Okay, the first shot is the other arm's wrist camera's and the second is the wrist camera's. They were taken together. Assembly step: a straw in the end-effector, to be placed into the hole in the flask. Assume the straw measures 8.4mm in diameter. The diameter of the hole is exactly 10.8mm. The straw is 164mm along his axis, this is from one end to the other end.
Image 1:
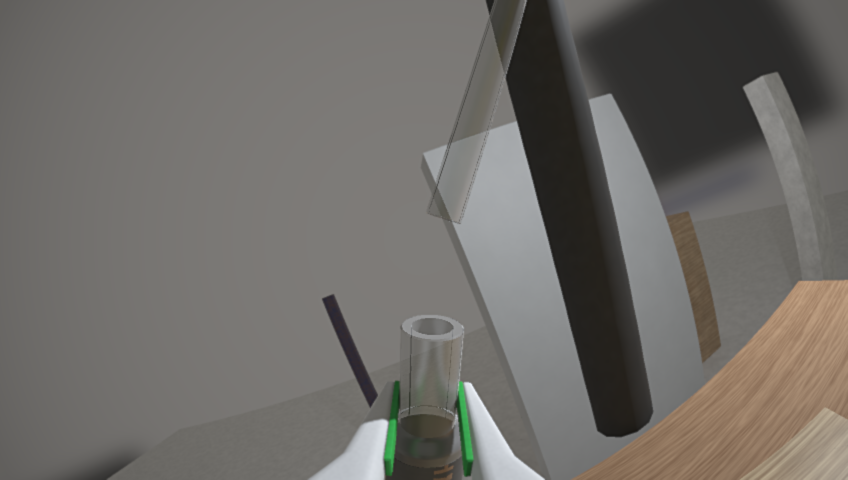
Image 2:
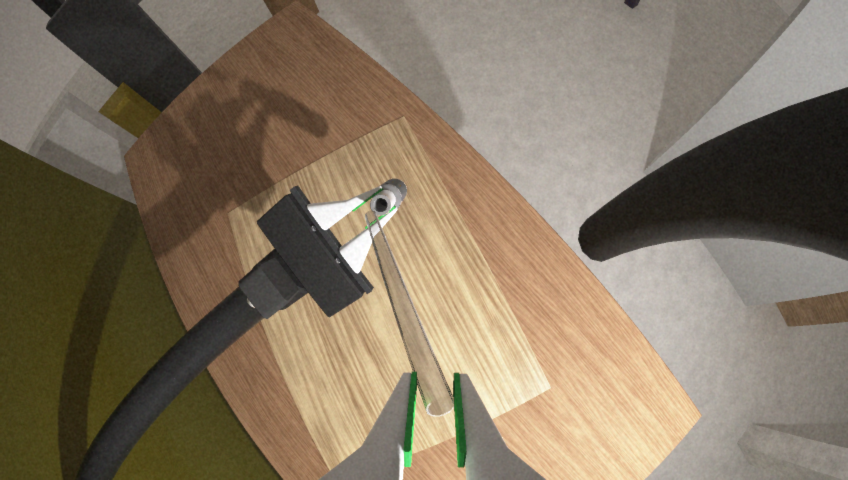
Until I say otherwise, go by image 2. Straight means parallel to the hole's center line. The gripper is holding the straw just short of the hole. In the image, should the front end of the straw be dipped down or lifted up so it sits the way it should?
down
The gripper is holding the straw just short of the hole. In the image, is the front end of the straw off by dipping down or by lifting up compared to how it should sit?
up
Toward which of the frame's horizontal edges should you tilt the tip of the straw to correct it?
Toward the bottom edge
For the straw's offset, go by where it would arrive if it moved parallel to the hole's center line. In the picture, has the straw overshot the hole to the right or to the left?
It has overshot to the left.
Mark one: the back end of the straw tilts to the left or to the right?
right
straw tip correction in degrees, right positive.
16
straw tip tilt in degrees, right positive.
-16
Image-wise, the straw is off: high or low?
Low
